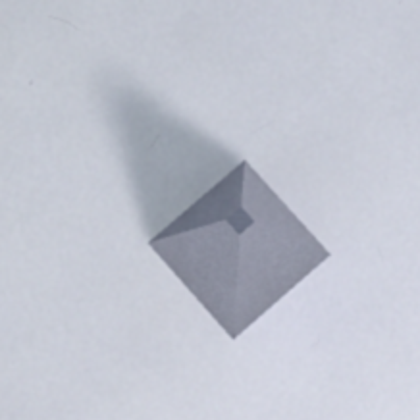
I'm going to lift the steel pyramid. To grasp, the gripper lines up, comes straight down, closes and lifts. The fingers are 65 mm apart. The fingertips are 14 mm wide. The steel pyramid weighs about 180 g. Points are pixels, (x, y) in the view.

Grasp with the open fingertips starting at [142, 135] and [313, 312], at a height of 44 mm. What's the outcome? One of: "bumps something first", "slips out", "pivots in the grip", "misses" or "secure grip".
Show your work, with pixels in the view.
Way in: clear.
Between the pads: nothing. They close 4 mm short of it.
Answer: misses
